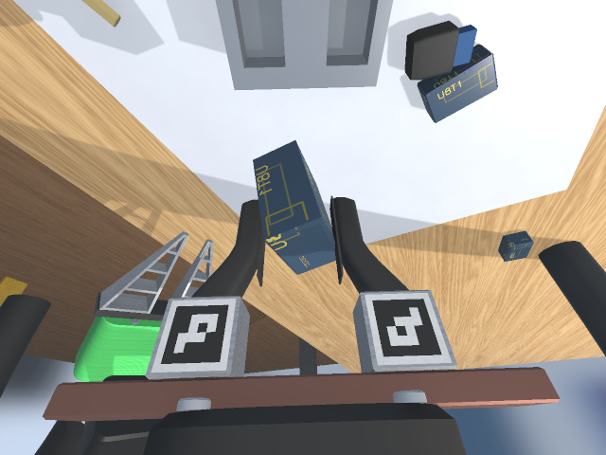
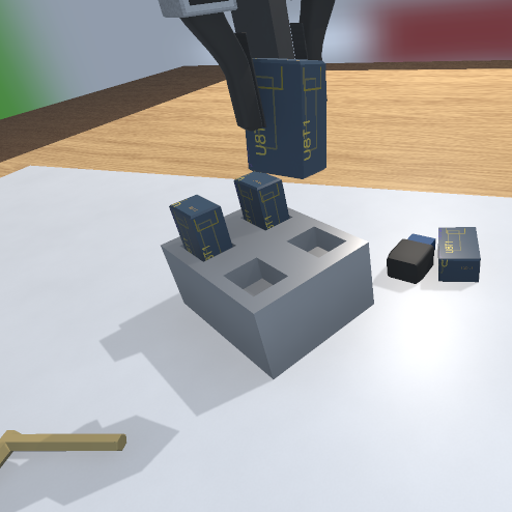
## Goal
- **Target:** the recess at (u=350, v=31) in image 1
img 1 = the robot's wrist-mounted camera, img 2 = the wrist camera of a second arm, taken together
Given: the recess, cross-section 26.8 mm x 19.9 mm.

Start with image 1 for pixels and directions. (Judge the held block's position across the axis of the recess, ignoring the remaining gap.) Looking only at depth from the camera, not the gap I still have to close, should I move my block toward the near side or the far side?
Toward the near side.

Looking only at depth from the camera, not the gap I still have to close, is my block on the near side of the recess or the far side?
It's on the far side.

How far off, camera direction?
24 mm too far from the camera.

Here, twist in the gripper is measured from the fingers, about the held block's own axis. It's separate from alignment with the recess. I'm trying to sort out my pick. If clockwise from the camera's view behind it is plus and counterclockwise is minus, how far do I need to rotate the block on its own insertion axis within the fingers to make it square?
20°

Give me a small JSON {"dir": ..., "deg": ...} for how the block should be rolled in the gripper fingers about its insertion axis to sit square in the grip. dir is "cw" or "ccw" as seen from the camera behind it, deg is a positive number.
{"dir": "cw", "deg": 20}

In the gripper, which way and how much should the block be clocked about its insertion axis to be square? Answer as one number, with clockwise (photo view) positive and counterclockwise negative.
20°

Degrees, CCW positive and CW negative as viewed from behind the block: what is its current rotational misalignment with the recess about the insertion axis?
20°

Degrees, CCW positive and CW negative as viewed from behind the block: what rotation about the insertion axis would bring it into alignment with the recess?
-20°

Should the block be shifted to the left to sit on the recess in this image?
No

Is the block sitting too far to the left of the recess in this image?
Yes

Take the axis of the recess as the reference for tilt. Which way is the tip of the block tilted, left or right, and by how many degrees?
Left, 10 degrees

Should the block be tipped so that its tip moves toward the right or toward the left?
Its tip should move toward the right.
